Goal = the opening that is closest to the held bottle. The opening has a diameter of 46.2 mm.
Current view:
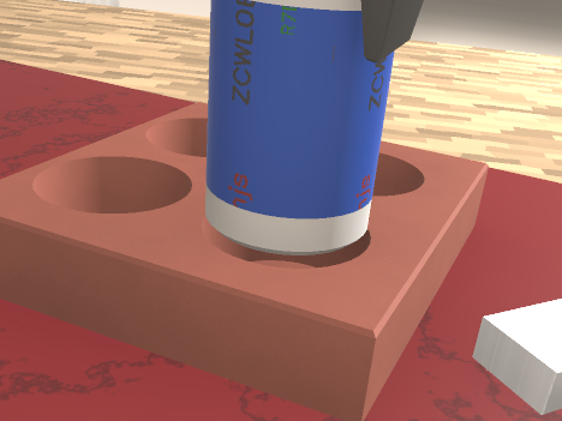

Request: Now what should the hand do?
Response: It's lined up and straight, so slide it straight in.
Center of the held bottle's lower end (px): [286, 221]
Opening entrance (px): [286, 228]
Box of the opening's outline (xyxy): [202, 196, 370, 268]
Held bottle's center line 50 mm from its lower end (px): [303, 28]
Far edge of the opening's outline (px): [289, 196]
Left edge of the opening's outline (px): [202, 220]
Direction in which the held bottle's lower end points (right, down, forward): [-0.09, 0.87, 0.49]
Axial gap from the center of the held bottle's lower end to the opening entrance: 2.1 mm
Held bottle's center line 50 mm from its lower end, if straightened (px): [303, 28]
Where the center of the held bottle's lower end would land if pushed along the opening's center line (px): [285, 228]
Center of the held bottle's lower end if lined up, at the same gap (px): [287, 221]
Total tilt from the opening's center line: 0°
